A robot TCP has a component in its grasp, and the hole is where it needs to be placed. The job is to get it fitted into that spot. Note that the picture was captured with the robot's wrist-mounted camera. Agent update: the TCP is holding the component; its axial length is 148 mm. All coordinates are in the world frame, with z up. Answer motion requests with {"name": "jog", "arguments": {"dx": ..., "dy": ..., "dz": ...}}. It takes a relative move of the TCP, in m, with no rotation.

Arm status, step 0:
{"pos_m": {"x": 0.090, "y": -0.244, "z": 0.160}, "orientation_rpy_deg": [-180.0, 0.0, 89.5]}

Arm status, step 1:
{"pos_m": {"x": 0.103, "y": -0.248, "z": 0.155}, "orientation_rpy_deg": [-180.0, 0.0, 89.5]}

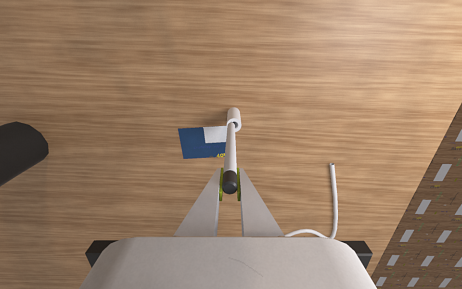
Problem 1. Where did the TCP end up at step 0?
{"x": 0.090, "y": -0.244, "z": 0.160}

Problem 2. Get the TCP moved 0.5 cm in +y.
{"name": "jog", "arguments": {"dx": 0.000, "dy": 0.005, "dz": 0.000}}

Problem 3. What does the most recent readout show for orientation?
[-180.0, 0.0, 89.5]
